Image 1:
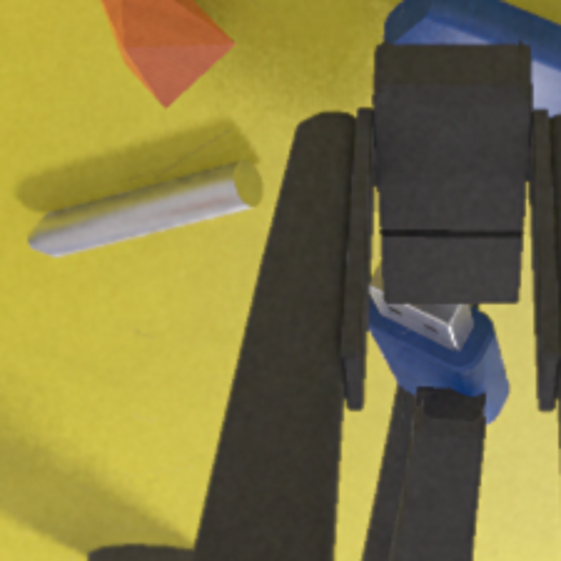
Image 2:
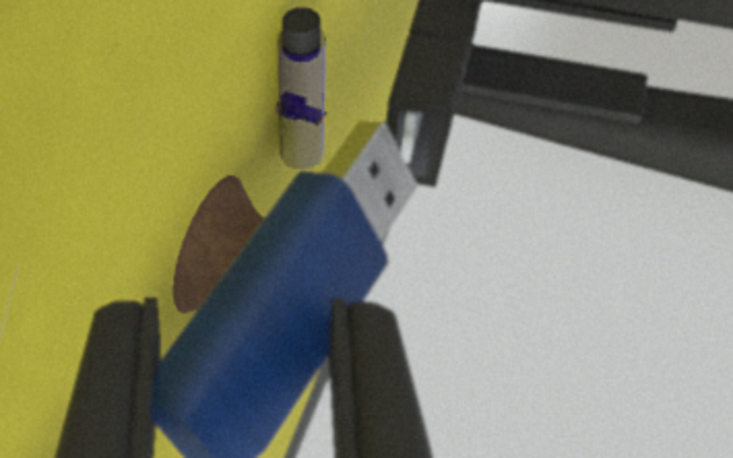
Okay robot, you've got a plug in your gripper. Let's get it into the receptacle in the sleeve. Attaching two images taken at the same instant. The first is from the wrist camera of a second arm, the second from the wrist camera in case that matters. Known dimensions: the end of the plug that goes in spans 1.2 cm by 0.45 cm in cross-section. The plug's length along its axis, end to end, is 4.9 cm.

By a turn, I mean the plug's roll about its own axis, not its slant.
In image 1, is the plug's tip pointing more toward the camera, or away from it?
toward

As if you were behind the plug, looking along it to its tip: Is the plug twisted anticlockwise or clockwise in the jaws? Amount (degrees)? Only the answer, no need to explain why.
anticlockwise, 32.6 degrees

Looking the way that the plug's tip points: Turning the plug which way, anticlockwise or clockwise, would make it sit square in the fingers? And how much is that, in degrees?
clockwise, 32.6 degrees
